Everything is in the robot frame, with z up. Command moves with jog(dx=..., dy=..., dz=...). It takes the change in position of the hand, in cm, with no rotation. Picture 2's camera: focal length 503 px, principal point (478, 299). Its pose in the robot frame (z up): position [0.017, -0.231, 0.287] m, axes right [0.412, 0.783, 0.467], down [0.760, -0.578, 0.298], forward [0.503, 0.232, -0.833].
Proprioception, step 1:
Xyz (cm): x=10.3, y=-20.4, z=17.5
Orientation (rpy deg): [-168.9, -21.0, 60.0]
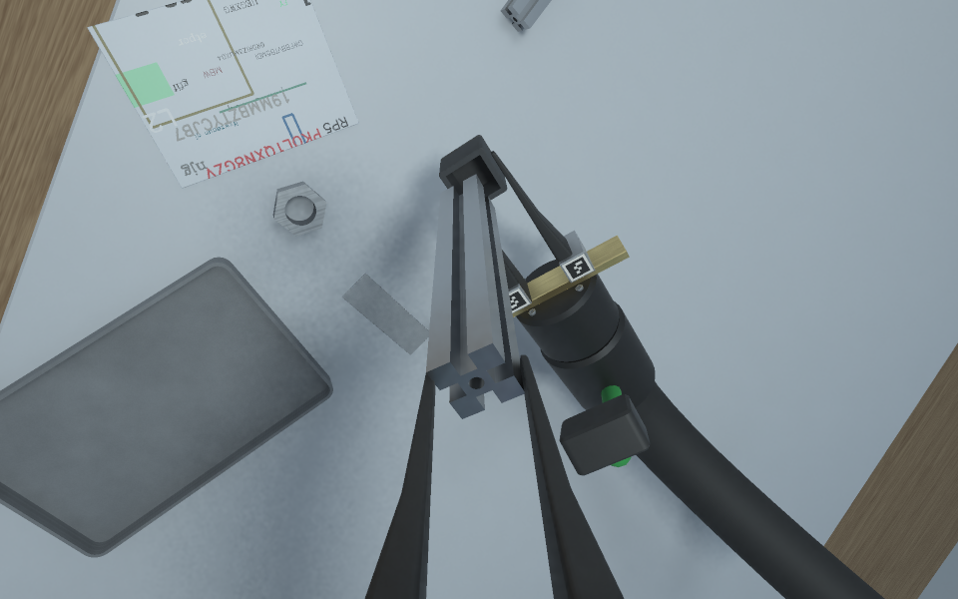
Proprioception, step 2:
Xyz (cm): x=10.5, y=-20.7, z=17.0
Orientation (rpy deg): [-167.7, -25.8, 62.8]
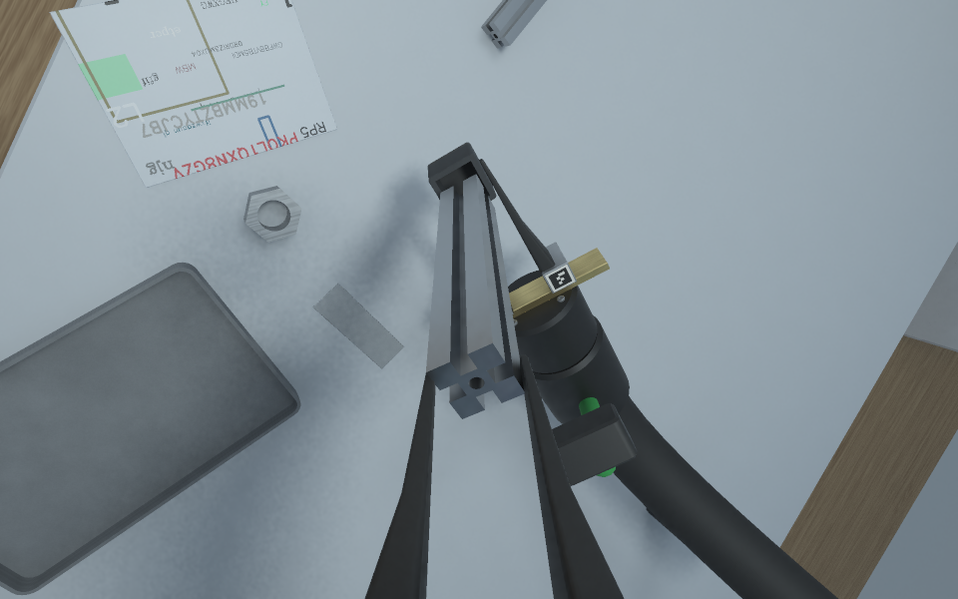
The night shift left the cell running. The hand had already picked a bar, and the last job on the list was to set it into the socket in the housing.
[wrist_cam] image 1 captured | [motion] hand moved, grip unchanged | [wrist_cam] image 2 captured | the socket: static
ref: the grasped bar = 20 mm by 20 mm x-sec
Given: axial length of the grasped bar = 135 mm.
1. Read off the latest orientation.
[-167.7, -25.8, 62.8]

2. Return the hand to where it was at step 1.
jog(dx=-0.2, dy=0.3, dz=0.5)
